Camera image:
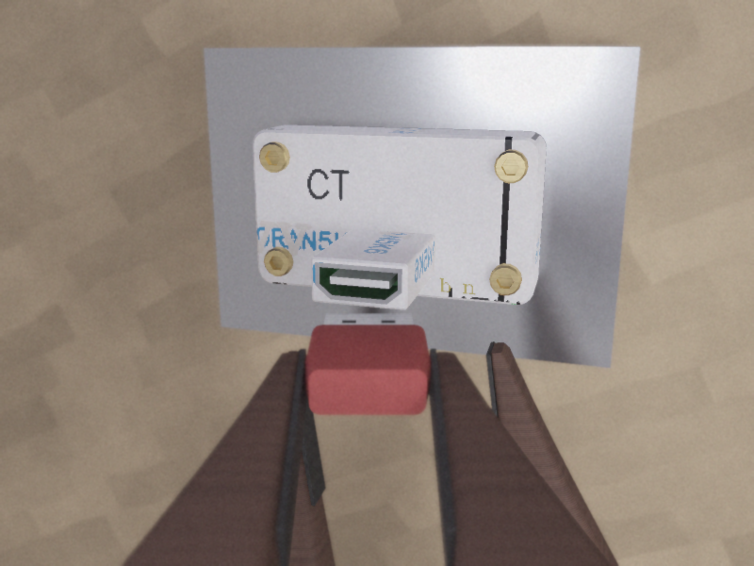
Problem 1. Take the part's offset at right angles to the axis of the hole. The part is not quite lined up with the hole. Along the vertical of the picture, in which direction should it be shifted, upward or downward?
Upward

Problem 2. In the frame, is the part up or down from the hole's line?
It's down from the line in the frame.

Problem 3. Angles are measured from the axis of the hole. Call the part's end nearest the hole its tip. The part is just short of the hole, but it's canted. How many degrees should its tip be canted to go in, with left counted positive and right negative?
-16.5°

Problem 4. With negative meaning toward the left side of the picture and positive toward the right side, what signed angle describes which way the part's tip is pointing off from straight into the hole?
-16.5°

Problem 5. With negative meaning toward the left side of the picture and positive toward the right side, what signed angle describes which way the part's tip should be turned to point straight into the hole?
+16.5°

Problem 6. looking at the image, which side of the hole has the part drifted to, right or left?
right

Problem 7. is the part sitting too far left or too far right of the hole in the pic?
too far right
